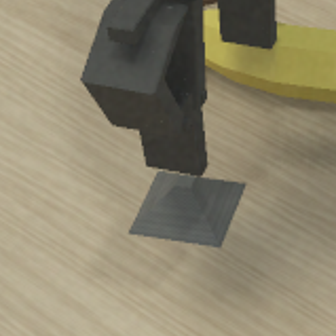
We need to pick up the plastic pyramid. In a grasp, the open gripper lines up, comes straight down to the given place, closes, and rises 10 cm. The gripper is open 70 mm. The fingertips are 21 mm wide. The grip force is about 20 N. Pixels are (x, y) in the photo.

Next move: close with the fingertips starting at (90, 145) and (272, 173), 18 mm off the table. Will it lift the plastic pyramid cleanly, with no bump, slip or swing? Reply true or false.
false
